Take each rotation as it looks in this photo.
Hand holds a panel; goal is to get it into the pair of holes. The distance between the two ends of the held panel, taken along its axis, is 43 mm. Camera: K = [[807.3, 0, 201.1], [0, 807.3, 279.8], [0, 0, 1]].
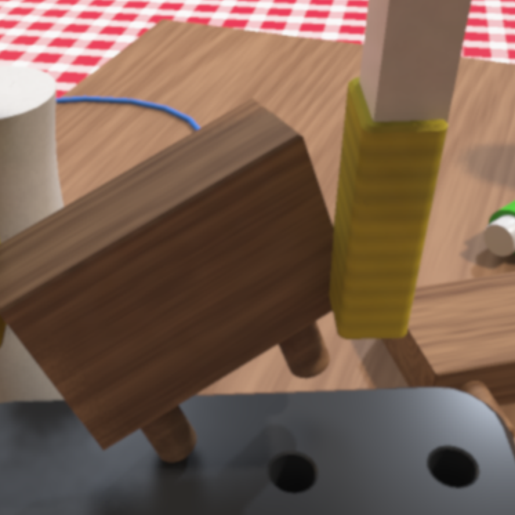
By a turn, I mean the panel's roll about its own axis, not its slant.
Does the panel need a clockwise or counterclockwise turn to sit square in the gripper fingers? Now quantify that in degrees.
23 degrees clockwise
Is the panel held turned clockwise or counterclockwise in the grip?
counterclockwise
